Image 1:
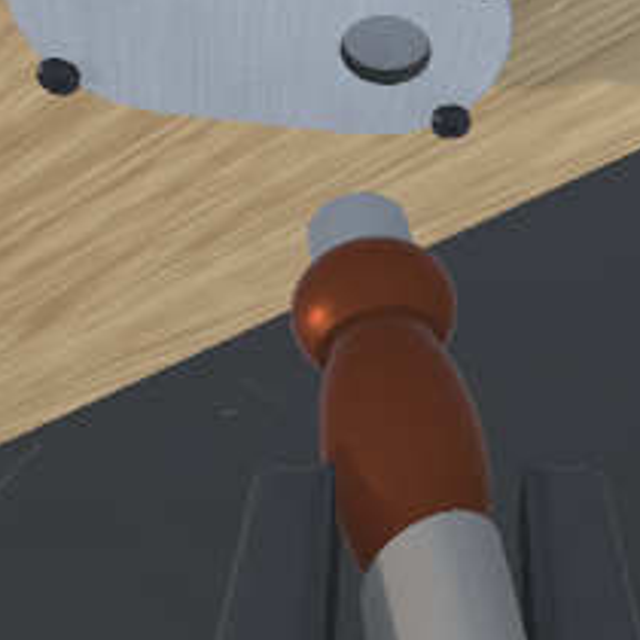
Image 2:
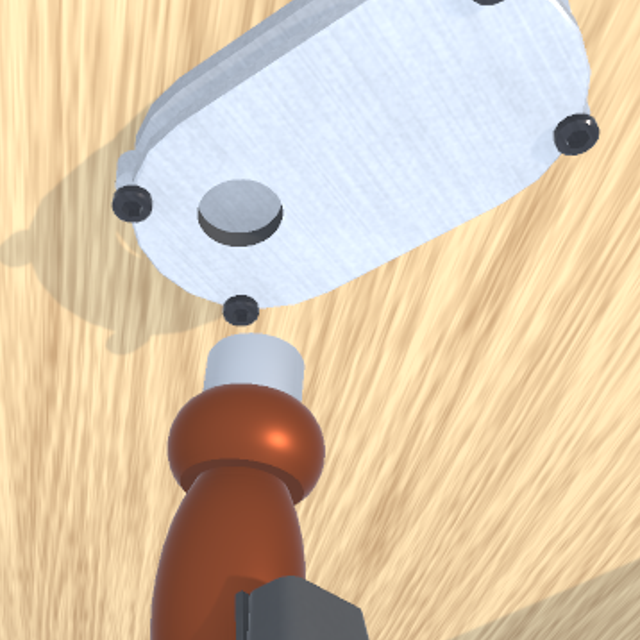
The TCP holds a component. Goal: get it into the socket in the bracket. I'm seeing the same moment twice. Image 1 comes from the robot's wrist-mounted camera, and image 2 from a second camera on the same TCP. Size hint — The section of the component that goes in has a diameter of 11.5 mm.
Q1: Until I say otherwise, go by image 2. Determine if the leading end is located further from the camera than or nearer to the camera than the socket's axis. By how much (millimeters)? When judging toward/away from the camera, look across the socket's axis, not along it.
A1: nearer, 2.1 mm
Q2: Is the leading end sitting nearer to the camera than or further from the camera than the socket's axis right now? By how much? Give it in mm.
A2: nearer, 2.1 mm
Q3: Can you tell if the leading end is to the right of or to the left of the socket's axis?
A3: right
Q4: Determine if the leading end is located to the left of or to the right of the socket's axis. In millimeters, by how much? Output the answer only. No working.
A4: right, 1.5 mm
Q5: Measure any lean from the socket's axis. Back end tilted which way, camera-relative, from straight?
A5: Away from the camera.
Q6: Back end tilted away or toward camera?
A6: away
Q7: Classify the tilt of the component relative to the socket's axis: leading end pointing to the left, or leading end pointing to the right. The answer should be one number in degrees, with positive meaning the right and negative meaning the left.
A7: 7
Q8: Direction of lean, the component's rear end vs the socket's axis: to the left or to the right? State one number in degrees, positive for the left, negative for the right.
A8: 7
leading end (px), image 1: (356, 226)
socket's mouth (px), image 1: (385, 51)
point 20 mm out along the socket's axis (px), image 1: (381, 166)
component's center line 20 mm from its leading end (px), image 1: (386, 370)
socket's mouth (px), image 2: (240, 214)
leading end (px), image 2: (256, 359)
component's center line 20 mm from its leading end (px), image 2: (238, 513)
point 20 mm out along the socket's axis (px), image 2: (242, 319)
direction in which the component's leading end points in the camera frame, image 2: [0.12, -0.88, 0.46]
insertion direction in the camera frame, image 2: [0.00, -0.80, 0.60]
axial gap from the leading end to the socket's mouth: 28.7 mm
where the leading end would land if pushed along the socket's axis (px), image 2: (251, 201)
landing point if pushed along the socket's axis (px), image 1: (365, 54)
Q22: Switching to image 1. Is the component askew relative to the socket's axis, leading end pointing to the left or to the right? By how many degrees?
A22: left, 11°
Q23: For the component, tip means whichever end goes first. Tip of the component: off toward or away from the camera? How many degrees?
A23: Away, 2°
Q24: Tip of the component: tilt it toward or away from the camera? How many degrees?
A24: Toward, 2°
